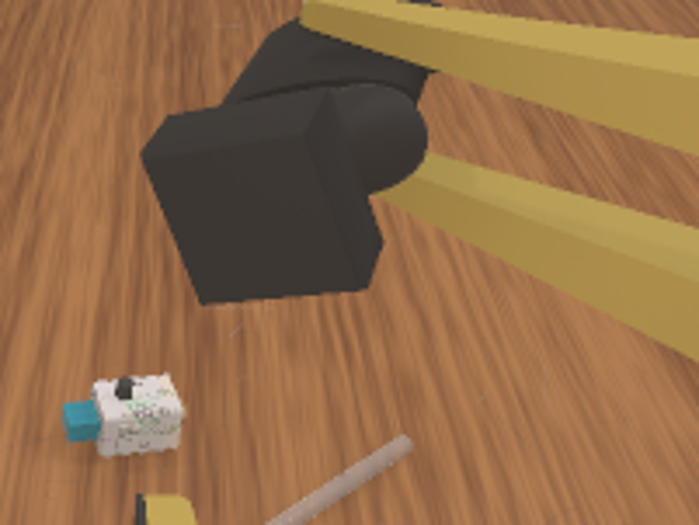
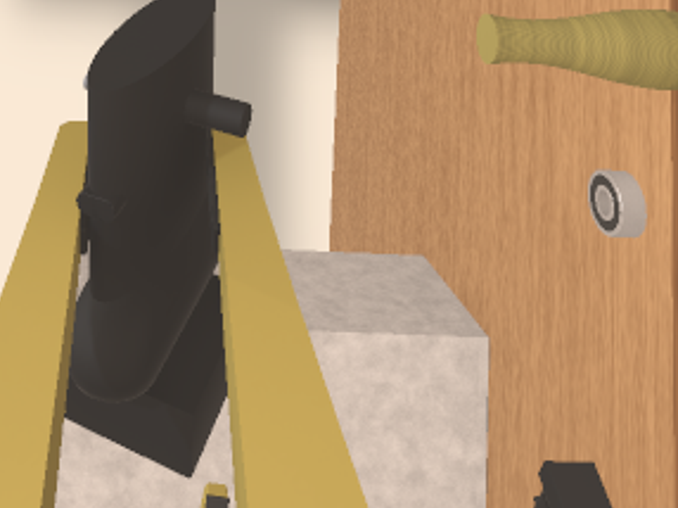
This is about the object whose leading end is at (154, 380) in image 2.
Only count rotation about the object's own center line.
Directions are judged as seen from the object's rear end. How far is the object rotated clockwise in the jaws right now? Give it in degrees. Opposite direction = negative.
+26.5
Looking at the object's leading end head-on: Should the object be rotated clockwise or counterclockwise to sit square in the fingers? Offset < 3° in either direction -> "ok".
clockwise
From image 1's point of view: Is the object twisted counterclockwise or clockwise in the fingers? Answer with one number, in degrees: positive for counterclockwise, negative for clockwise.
+26.5
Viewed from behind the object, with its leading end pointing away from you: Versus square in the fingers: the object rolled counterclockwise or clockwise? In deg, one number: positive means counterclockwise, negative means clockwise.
-26.5
